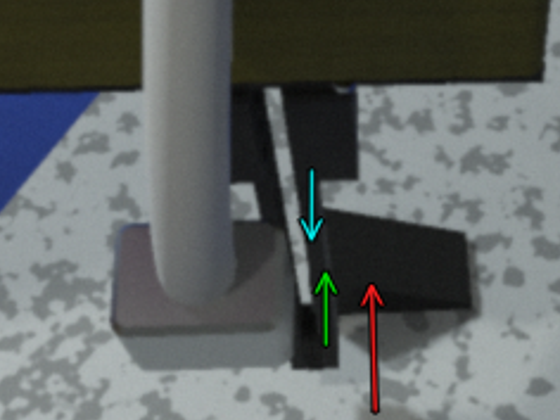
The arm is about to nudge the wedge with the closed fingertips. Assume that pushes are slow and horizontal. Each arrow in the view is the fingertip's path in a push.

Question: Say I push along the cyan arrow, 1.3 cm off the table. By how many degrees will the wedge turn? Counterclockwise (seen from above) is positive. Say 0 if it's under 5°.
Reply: 20
